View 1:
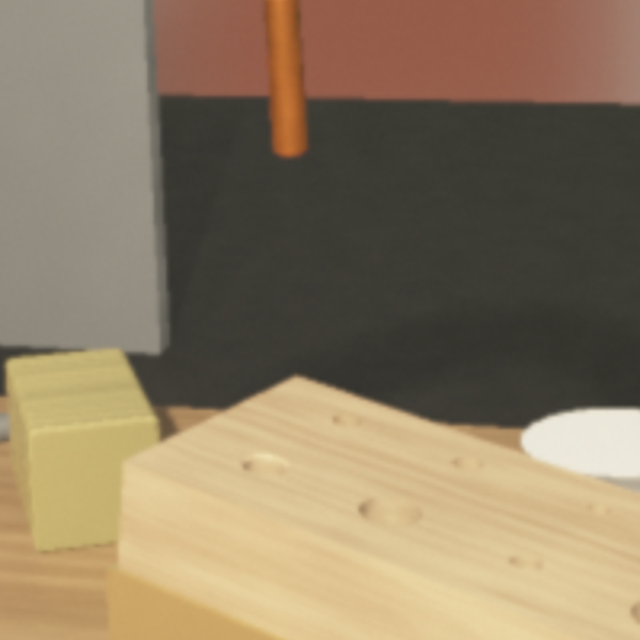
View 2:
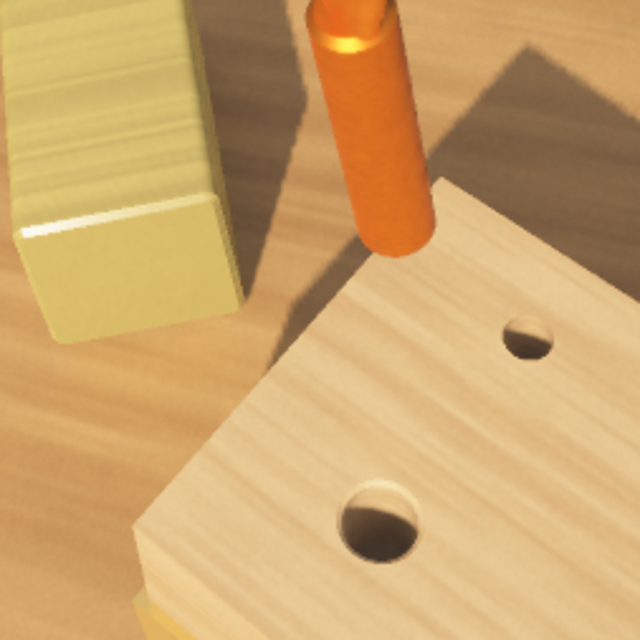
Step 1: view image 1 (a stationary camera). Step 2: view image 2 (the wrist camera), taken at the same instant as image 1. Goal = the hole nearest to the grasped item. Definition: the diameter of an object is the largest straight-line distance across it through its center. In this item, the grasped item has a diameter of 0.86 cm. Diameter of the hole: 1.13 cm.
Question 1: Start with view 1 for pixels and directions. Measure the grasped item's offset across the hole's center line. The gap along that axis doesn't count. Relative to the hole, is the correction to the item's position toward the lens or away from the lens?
Away from the lens

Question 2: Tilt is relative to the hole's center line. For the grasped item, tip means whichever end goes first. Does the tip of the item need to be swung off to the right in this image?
No.

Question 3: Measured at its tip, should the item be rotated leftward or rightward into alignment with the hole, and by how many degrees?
Leftward, 8°

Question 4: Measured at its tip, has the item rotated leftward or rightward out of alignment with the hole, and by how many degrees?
Rightward, 8°

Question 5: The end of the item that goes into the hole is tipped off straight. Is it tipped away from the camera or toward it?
away

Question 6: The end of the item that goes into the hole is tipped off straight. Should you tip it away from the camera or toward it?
toward
